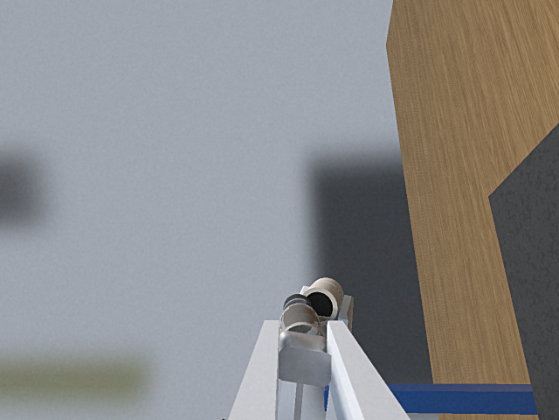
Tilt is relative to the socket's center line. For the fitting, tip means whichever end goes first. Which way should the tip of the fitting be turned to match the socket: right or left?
Right
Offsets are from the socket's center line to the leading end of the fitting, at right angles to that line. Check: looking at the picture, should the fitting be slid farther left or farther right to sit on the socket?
Farther right
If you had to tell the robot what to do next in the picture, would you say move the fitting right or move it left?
I'd say move it right.
